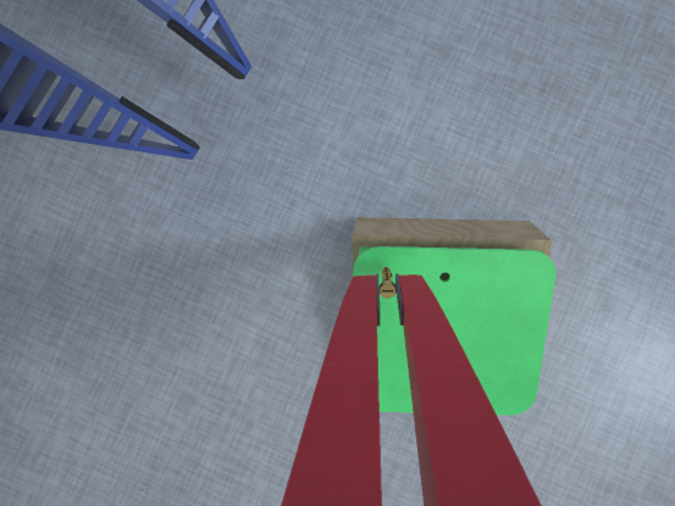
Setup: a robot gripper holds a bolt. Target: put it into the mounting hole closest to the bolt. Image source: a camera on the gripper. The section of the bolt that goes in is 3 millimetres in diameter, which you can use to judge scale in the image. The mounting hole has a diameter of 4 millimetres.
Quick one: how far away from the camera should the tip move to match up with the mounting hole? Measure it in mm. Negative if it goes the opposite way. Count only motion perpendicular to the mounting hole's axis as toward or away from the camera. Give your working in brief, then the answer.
Tip at [386, 270], mounting hole at [387, 276]
Gap along the axis ≈ 3.3 mm
Pushed straight in, it lands at [386, 267]
Its miss has a component of 9.0 px towards the camera
Scale that way ≈ 2.51 px/mm
Offset = 9.0 / 2.51 = 3.6 mm
Answer: 3.6
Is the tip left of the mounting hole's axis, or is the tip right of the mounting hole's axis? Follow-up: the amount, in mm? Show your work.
Tip at [386, 270], mounting hole at [387, 276]
Gap along the axis ≈ 3.3 mm
Pushed straight in, it lands at [386, 267]
Its miss has a component of 1.2 px left
Scale that way ≈ 2.69 px/mm
Offset = 1.2 / 2.69 = 0.4 mm
Answer: Left, 0.4 mm
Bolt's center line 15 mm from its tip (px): [387, 286]
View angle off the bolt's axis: 22°
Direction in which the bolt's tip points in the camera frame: [-0.02, -0.33, 0.94]
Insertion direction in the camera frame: [0.02, -0.33, 0.94]
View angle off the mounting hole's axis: 22°
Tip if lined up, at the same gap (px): [387, 279]
